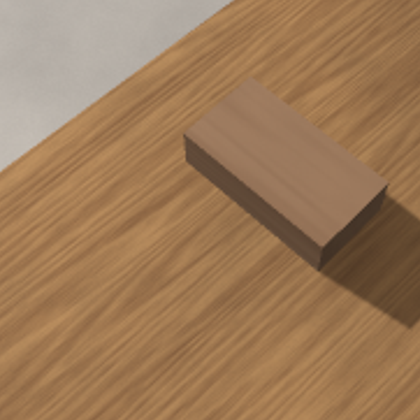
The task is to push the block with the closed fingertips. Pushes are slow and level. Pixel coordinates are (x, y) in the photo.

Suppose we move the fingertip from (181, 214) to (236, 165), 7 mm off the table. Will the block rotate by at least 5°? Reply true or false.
true
